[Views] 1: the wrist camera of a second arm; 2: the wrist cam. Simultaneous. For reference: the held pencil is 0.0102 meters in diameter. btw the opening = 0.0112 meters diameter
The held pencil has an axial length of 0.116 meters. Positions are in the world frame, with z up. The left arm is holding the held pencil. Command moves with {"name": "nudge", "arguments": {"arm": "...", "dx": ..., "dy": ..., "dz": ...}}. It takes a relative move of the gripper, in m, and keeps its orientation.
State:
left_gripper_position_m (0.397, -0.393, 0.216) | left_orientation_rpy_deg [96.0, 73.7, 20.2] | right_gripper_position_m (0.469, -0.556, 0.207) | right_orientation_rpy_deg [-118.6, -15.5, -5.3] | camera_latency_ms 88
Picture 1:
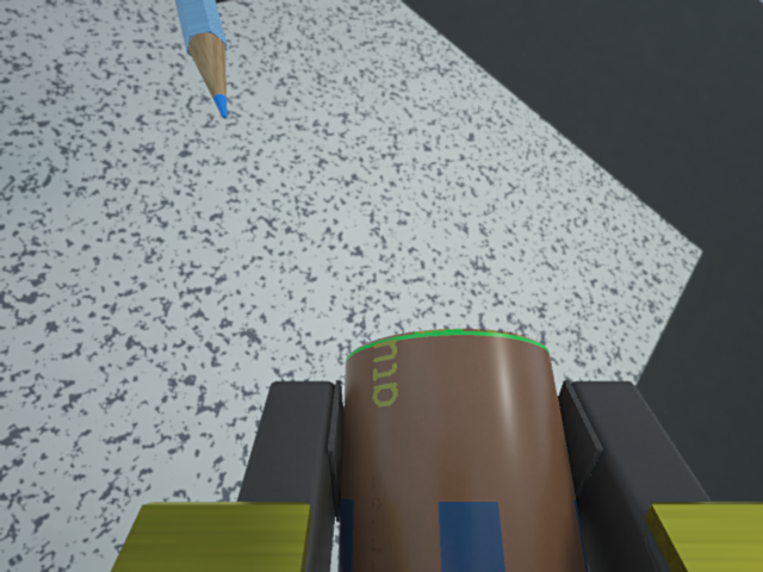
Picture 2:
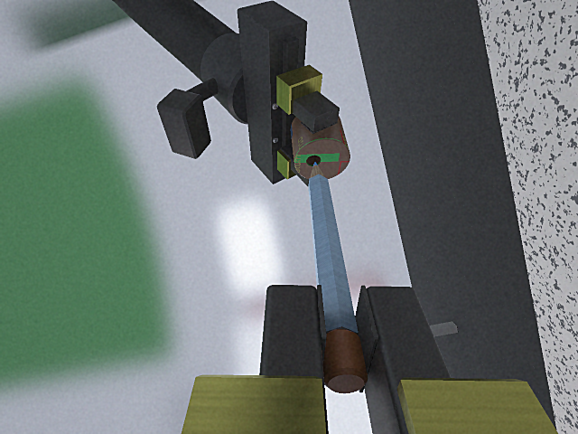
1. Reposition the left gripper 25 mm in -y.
{"name": "nudge", "arguments": {"arm": "left", "dx": 0.000, "dy": -0.025, "dz": 0.000}}
